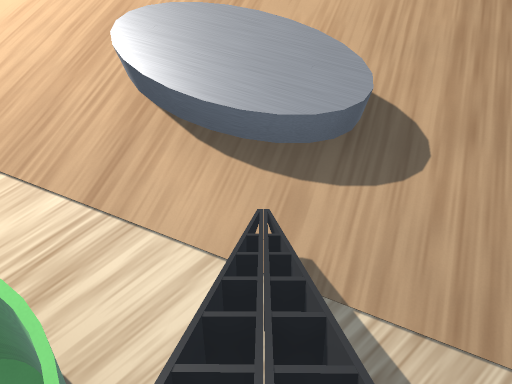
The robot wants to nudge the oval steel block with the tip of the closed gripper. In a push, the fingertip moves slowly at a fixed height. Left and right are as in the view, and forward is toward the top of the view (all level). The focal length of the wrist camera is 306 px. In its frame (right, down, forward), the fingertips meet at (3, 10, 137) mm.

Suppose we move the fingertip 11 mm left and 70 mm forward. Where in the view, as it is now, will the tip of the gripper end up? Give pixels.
(242, 95)

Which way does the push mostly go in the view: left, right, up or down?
up

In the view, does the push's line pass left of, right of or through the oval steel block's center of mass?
Through it

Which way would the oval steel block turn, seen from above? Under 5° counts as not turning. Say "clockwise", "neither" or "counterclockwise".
neither
